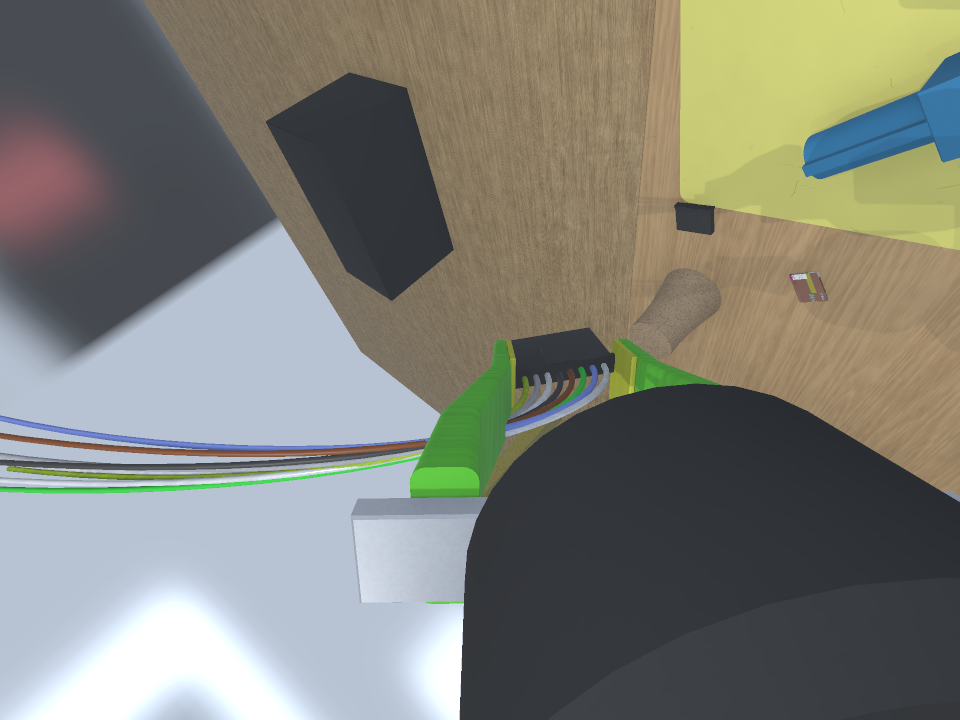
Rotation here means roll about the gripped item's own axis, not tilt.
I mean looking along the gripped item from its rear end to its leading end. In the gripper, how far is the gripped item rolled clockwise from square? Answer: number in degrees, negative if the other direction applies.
-7
